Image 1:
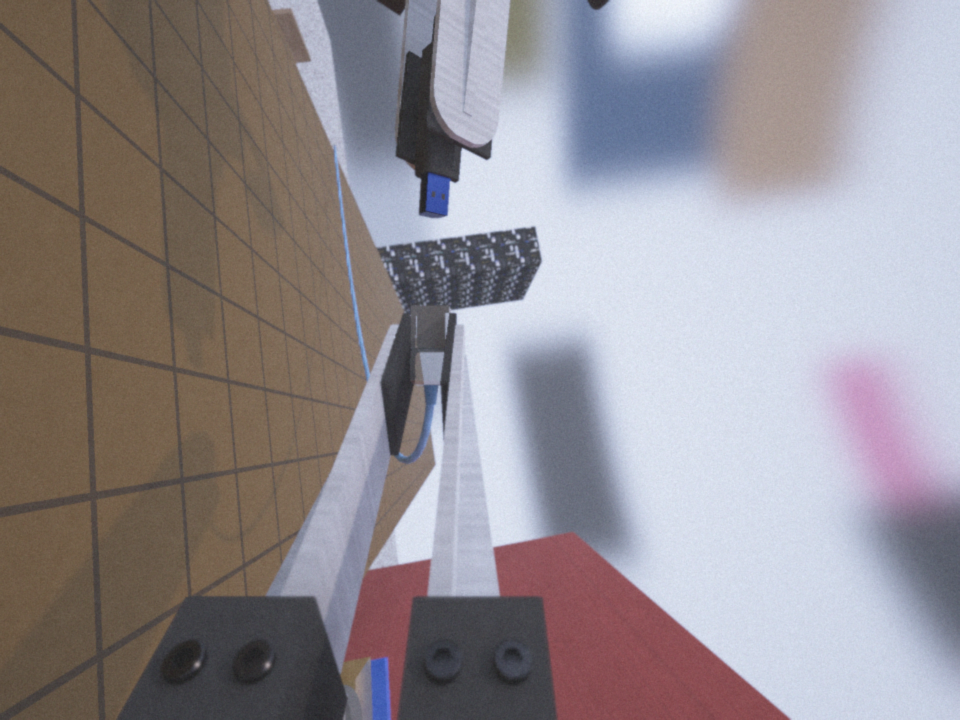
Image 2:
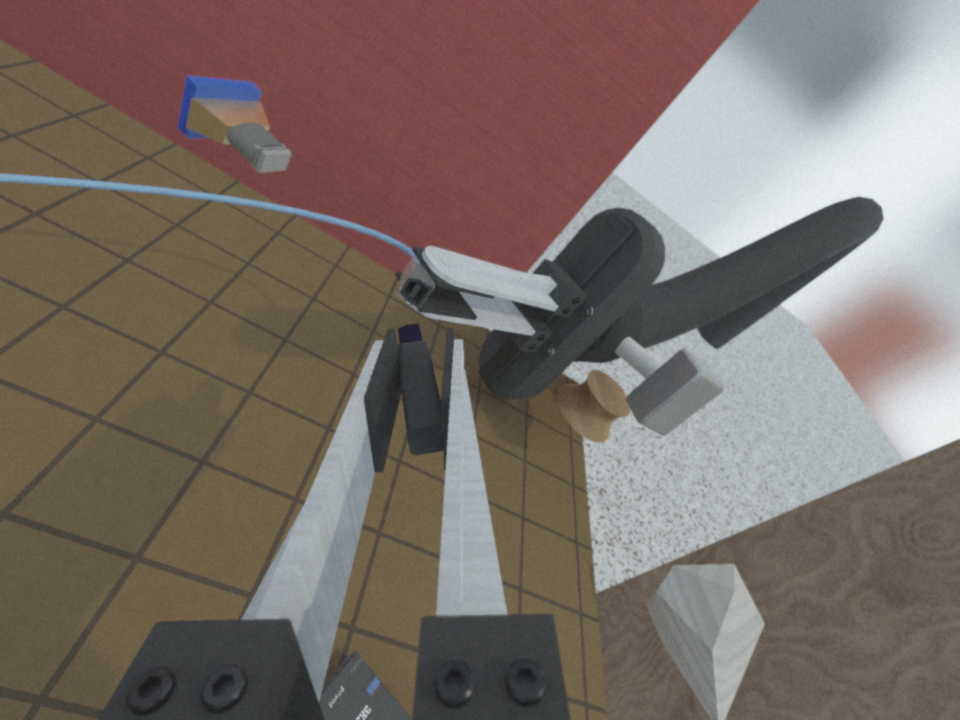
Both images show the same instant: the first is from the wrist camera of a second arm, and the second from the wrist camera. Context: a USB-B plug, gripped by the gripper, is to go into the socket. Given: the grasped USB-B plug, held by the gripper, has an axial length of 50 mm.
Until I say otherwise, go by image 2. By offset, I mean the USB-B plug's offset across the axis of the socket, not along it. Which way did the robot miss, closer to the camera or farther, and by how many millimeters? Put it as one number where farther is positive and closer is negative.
+0.9 mm

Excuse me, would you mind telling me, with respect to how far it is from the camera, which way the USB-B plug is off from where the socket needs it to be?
Too far from the camera

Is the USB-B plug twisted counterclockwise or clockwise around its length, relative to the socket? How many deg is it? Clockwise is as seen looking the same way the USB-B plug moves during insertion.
36 deg counterclockwise

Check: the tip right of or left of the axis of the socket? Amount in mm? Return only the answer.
1.0 mm right

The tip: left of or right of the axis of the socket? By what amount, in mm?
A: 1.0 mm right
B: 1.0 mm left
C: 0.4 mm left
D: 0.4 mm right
A

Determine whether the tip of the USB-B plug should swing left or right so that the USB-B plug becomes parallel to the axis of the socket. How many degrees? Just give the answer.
12 deg right

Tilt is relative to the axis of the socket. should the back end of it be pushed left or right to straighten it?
left

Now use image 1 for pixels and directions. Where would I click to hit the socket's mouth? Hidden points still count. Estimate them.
x=432, y=309

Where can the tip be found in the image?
x=431, y=215

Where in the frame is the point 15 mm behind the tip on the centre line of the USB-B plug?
x=434, y=167

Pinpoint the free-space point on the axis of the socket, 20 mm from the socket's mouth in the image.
x=432, y=248

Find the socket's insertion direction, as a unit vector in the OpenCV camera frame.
[0.00, 0.99, -0.11]

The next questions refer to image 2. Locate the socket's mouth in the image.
x=415, y=291

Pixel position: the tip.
x=409, y=333

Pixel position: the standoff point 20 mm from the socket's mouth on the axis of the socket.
x=409, y=316

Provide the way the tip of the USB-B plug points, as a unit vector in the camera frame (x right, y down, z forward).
[-0.22, -0.60, 0.77]

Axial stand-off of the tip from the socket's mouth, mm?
30.5 mm

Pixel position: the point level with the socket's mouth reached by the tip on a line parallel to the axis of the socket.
x=417, y=294

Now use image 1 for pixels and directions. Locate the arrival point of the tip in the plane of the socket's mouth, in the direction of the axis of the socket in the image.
x=430, y=308

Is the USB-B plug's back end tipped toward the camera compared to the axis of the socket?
Yes

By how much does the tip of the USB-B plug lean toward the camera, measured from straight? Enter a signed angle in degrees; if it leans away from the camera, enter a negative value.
-12°
